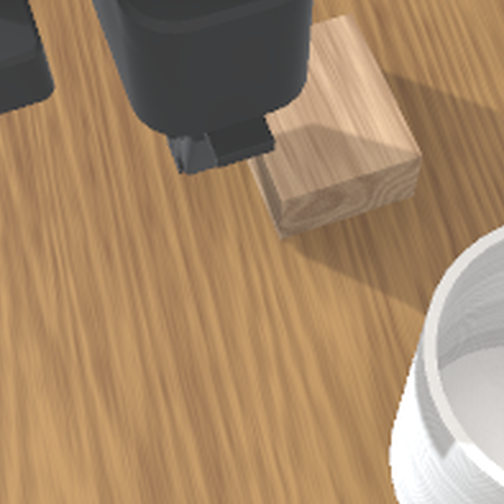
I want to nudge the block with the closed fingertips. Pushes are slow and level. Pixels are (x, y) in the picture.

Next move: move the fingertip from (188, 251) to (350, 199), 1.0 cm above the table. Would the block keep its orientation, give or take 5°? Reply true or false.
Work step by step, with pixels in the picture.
In the picture, it goes mostly right.
The center of mass is at (316, 124). Projected to the push's height, it's at (315, 131).
The push's line passes below the center of mass.
Pushing right, below the center of mass, turns it counterclockwise.
Answer: false
